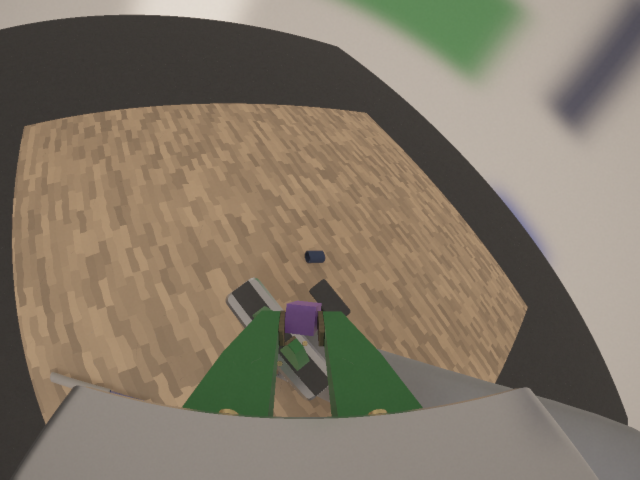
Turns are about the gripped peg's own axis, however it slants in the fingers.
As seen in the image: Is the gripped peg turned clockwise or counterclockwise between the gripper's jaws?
Clockwise
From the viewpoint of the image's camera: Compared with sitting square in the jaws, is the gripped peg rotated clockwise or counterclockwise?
Clockwise
